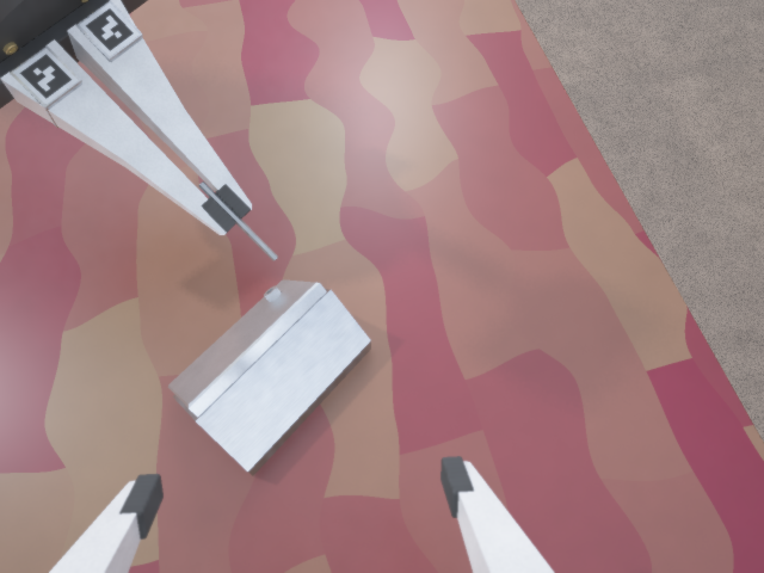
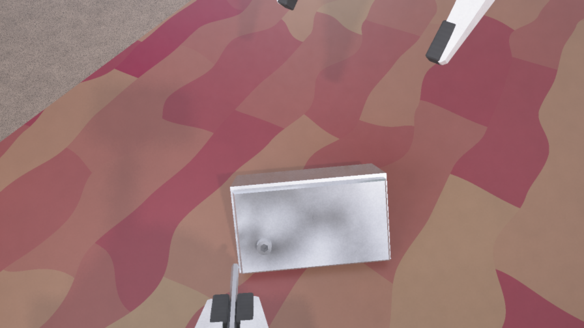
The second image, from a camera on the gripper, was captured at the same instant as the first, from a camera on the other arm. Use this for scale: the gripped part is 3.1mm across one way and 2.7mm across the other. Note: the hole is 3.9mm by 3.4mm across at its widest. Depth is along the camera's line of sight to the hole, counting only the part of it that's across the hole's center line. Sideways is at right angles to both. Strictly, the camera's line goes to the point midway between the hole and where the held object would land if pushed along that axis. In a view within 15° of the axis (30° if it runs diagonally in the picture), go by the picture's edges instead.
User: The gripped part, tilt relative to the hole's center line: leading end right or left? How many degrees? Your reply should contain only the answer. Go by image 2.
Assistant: 6° left
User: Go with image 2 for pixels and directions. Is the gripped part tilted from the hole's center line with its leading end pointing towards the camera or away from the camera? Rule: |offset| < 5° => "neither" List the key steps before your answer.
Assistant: Leading end at [235, 266]
30 mm back along its center line: [232, 309]
If it were straight, that would be at [226, 299]
The difference has a component of 9.2 px away from the camera
At about 2.62 px/mm, that's 9.2 / 2.62 = 3.5 mm
Its tail end leans asin(3.5 / 30) = 7° that way, so its leading end points towards the camera
Final answer: Towards
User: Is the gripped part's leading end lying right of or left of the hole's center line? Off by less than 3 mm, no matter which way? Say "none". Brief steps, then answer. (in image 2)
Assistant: Leading end at [235, 266], hole at [264, 248]
Gap along the axis ≈ 7.9 mm
Pushed straight in, it lands at [237, 259]
Its miss has a component of 24.5 px left
Scale that way ≈ 2.23 px/mm
Offset = 24.5 / 2.23 = 11.0 mm
Final answer: Left
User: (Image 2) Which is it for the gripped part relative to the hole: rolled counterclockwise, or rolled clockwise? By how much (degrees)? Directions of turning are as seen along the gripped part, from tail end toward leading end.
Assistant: Can't tell exactly from this view: somewhere between 4° clockwise and 32° counterclockwise. A closer look or another angle would help.
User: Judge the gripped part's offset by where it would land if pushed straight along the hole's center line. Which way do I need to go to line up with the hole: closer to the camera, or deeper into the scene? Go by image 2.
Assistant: Closer to the camera.
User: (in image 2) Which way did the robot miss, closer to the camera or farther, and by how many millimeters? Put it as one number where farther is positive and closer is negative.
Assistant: +7.3 mm
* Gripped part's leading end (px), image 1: [276, 259]
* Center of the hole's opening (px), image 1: [269, 290]
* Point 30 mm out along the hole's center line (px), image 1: [225, 238]
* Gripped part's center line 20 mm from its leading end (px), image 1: [243, 226]
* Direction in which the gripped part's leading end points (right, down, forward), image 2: [-0.10, -0.28, 0.96]
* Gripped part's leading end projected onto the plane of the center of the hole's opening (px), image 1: [286, 272]
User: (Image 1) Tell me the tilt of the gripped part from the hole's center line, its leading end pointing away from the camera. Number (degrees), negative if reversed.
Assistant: -7
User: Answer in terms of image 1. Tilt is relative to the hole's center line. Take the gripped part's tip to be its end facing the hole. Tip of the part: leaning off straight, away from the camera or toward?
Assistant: Toward
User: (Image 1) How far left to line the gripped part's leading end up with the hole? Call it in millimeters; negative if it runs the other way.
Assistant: 11.1
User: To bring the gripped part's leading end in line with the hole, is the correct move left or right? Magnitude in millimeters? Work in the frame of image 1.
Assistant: 11.1 mm left
